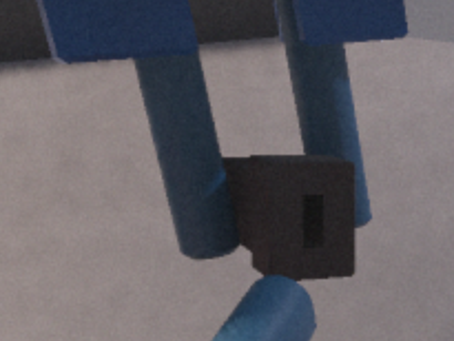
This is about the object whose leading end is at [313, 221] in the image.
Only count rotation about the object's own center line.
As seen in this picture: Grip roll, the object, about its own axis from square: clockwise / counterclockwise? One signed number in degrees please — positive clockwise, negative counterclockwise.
10

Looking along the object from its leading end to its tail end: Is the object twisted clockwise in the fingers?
yes

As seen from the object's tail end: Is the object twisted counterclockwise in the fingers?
yes

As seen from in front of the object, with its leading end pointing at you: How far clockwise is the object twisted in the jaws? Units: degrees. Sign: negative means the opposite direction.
10
